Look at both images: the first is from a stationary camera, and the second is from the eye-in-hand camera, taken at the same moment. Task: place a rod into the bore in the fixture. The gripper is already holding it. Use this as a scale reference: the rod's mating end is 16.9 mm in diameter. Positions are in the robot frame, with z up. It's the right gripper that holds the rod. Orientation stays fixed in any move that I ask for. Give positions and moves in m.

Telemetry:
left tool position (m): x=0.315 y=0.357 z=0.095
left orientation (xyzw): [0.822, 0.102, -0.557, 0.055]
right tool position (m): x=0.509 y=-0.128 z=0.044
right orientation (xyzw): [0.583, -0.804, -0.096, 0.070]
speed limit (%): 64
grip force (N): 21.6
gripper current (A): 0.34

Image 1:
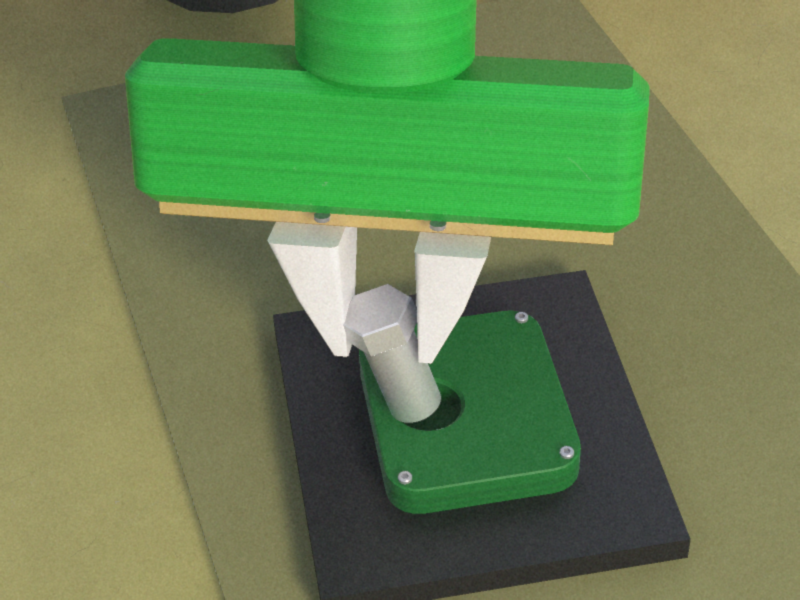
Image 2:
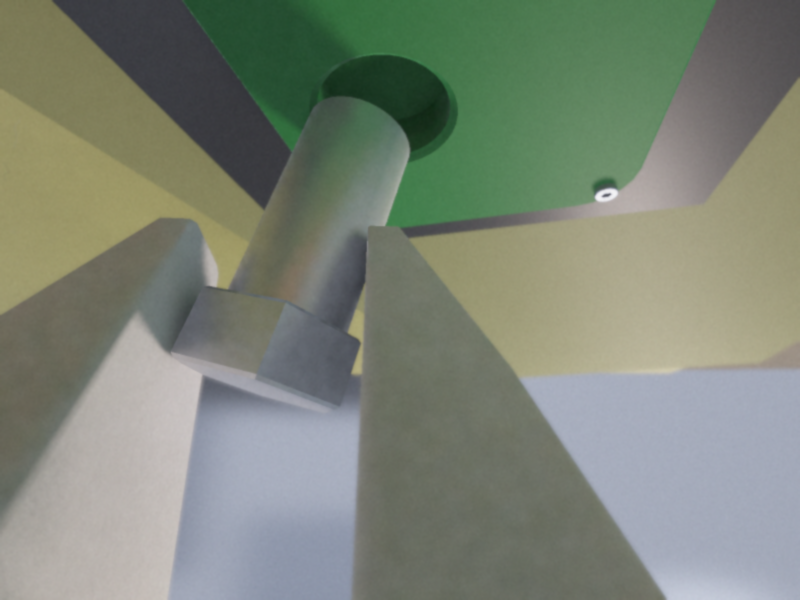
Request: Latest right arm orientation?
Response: [0.583, -0.804, -0.096, 0.070]

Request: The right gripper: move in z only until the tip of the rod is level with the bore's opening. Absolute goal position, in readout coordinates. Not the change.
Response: x=0.509 y=-0.128 z=0.042
